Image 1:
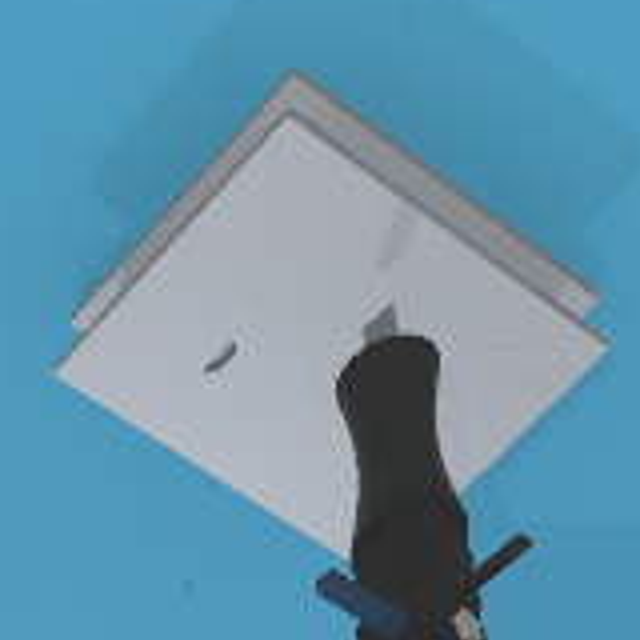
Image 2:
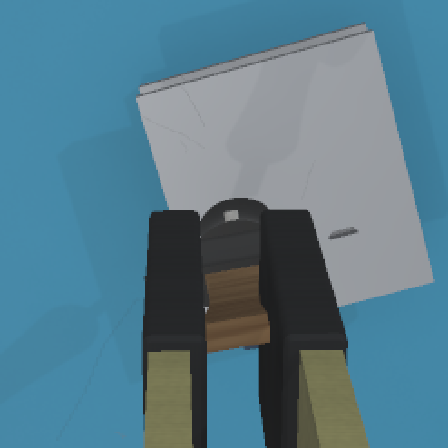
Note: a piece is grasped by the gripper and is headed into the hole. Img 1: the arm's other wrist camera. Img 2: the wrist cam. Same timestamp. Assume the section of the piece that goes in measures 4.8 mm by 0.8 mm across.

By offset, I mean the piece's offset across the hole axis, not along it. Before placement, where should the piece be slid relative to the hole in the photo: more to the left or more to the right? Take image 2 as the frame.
It should be slid more to the right.

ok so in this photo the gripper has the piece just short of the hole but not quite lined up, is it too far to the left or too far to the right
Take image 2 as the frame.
too far to the left

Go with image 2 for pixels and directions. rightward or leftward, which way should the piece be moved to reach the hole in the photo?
rightward

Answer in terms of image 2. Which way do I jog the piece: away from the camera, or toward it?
away

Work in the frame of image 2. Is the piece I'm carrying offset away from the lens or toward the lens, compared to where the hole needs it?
It's offset toward the lens.

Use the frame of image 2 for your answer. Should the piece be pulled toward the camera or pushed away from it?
pushed

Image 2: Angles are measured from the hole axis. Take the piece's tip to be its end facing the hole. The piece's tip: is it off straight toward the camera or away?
Away, by 7°.

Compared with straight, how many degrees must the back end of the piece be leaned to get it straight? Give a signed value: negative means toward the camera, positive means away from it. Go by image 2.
+7°

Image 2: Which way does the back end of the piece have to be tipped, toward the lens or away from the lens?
Away from the lens
